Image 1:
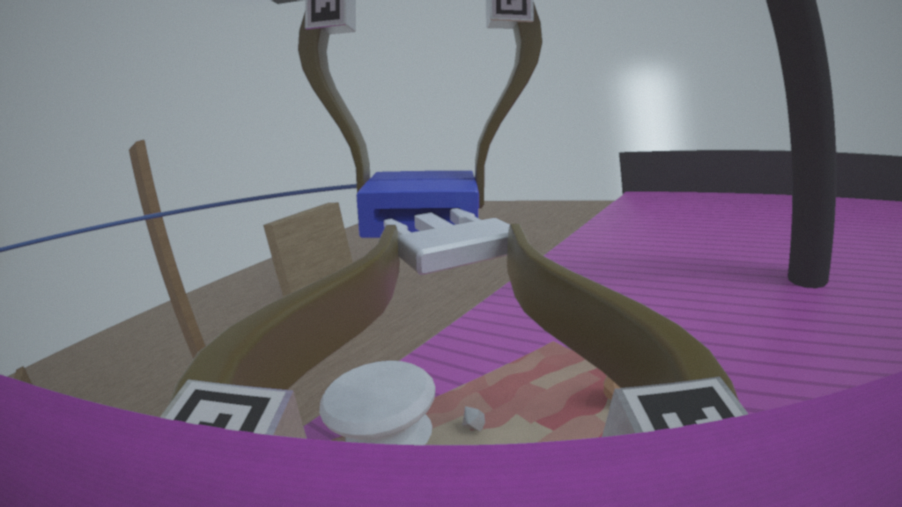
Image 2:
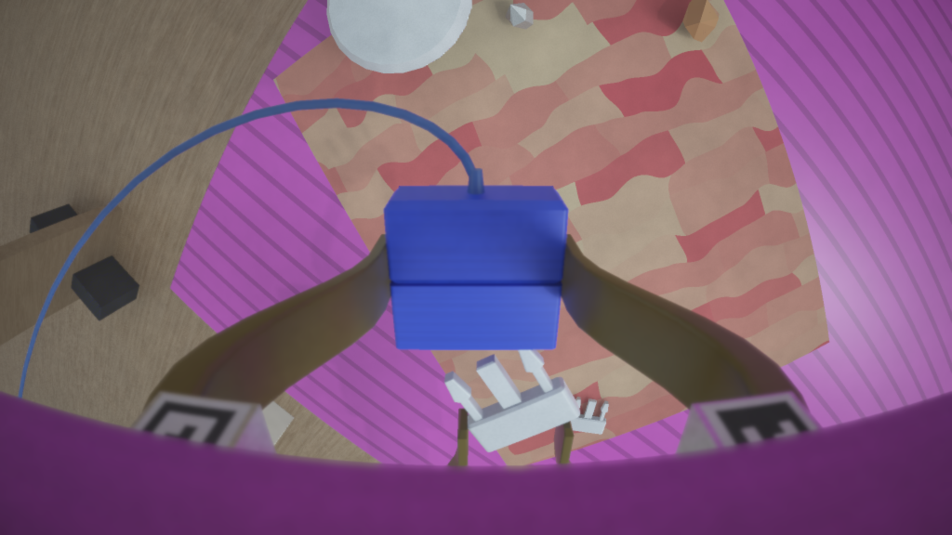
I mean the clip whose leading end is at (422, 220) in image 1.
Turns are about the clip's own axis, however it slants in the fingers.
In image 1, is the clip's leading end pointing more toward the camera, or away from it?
Away
